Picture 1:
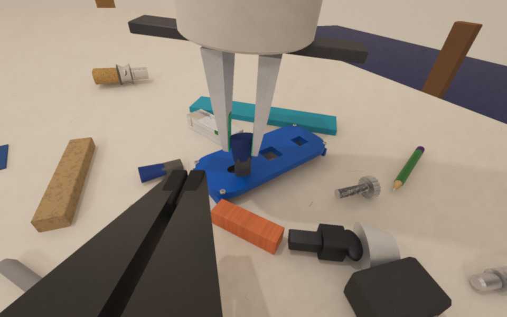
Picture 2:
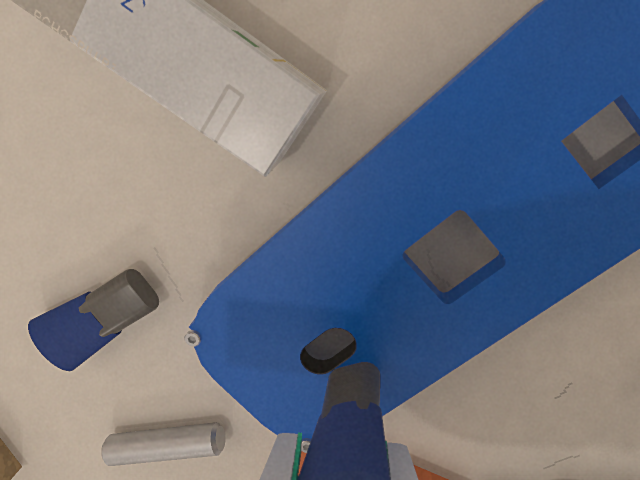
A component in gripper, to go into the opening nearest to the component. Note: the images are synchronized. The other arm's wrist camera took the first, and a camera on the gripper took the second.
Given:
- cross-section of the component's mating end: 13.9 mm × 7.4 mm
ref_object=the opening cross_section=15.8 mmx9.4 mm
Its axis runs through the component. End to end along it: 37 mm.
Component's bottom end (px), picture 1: (242, 173)
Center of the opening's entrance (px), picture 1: (236, 168)
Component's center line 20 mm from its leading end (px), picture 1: (242, 154)
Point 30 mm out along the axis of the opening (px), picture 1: (236, 138)
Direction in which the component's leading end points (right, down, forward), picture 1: [-0.02, 0.80, 0.60]
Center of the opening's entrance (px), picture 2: (327, 351)
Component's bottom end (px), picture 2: (354, 376)
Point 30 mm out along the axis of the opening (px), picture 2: (313, 435)
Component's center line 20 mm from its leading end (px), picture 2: (347, 430)
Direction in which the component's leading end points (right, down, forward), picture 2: [0.14, -0.33, 0.93]
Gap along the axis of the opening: 0.3 mm
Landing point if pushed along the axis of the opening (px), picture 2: (354, 375)
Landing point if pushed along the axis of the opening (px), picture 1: (242, 173)
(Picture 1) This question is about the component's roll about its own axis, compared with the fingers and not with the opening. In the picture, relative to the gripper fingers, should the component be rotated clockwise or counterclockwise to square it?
It should be rotated clockwise.
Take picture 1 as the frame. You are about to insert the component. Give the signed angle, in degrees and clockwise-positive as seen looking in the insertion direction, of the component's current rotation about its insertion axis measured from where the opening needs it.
+21.7°
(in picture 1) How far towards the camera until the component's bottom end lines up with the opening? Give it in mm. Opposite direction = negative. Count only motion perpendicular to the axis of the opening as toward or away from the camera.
-7.6
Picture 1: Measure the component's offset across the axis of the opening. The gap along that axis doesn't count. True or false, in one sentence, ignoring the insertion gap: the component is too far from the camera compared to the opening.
False, it is not too far from the camera.
